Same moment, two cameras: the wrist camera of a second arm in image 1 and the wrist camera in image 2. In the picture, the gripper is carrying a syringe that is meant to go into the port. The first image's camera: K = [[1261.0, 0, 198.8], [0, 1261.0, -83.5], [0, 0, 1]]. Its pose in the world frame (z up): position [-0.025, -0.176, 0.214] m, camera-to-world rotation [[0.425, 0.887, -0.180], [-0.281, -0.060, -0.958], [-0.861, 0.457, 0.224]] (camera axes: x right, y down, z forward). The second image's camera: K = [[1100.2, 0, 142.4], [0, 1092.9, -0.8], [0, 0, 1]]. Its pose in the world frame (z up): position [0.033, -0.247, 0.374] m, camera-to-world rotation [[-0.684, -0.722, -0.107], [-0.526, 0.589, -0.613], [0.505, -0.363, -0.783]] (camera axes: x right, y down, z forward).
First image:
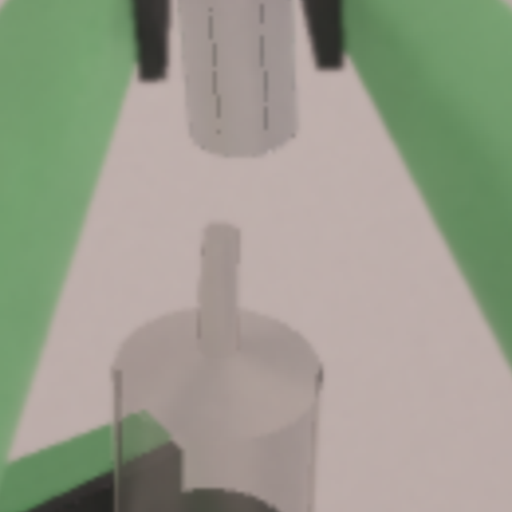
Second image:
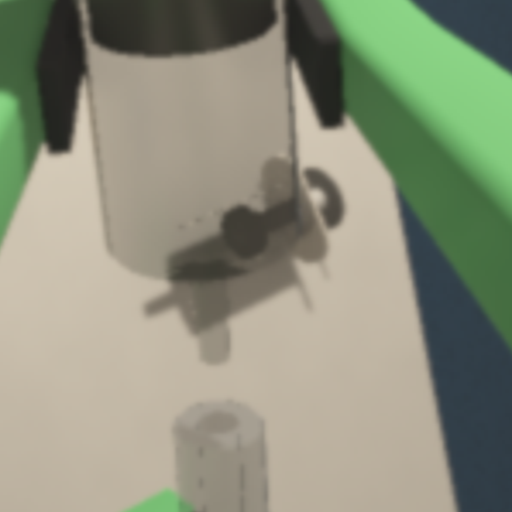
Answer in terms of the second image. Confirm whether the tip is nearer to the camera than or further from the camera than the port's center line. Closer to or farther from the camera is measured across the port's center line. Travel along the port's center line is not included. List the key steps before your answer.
The second image: tip at [215, 355], port at [218, 422]
The first image: tip at [220, 231], port at [243, 128]
Let g be the gap along the axis, d the offset away from the second image's camera, and s the offset to the right in the second image
s ≈ 0.0 mm
In the second image it looks 7.7 mm out along the axis: 0.86 g + 0.5 d = 7.7
In the first image it looks 10.7 mm out along the axis: 0.84 g - 0.33 d - 0.43 s = 10.7
Solving: g = 11.2 mm, d = -3.9 mm
Answer: Nearer
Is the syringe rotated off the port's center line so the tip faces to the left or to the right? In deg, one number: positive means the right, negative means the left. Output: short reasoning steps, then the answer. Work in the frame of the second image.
Tip at [215, 355]
30 mm back along its center line: [193, 130]
If it were straight, that would be at [201, 118]
The difference has a component of 8.8 px to the left
At about 8.64 px/mm, that's 8.8 / 8.64 = 1.0 mm
Its tail end leans asin(1.0 / 30) = 2° that way, so its tip points to the right
Answer: +2
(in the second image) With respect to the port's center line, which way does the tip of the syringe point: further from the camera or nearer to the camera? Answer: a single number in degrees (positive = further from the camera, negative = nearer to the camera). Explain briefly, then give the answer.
If it were straight, the syringe would be seen about 63° from end-on
It's seen about 55° from end-on
Its tail end leans 63 - 55 = 8° nearer to the camera, so its tip points further from the camera
Answer: +8
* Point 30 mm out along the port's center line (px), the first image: [257, 351]
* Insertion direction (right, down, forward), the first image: [-0.07, -0.92, -0.39]
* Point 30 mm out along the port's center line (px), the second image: [205, 197]
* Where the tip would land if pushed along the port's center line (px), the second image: [219, 439]
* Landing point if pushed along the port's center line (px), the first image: [213, 143]
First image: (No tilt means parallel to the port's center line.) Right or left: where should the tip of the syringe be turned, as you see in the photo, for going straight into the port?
left
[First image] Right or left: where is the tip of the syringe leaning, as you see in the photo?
right
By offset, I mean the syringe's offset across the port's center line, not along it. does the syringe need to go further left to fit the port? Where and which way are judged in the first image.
no
